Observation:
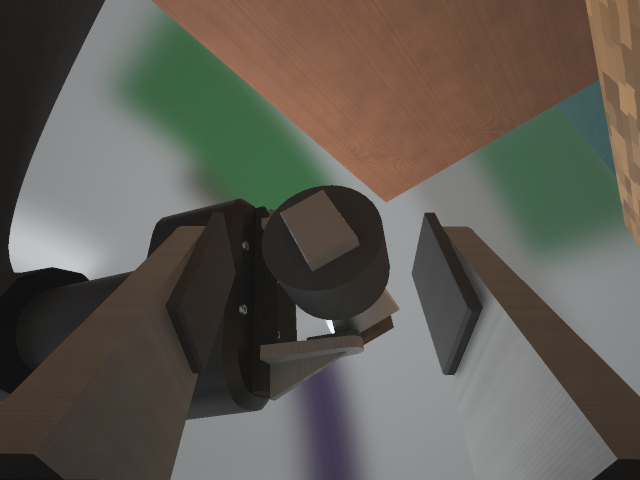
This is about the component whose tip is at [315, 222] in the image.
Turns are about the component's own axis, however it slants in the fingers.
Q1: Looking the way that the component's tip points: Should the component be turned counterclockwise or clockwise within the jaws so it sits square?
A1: Counterclockwise

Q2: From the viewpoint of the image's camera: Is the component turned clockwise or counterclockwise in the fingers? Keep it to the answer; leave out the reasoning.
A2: Counterclockwise
